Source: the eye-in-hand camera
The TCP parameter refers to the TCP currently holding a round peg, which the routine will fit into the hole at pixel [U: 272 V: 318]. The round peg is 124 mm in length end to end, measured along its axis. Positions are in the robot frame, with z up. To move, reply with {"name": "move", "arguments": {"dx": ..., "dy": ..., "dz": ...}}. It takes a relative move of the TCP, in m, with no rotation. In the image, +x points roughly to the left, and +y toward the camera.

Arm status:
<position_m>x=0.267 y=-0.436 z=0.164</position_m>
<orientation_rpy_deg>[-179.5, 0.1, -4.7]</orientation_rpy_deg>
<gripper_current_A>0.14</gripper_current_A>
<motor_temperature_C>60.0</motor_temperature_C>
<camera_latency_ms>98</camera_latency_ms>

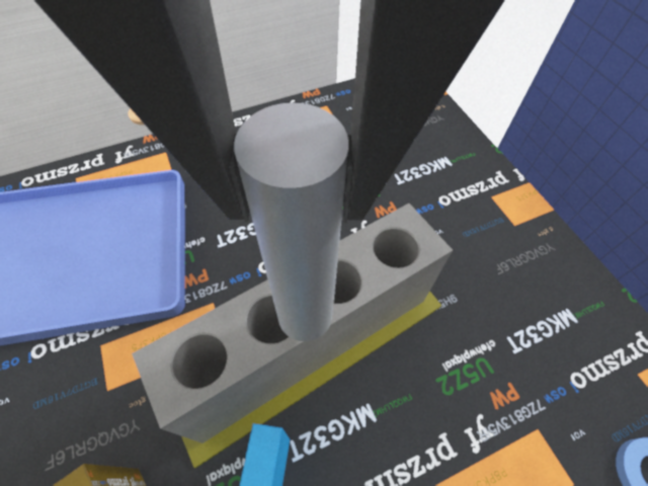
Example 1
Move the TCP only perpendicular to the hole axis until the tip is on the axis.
{"name": "move", "arguments": {"dx": 0.018, "dy": -0.005, "dz": 0.000}}
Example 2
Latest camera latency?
98 ms
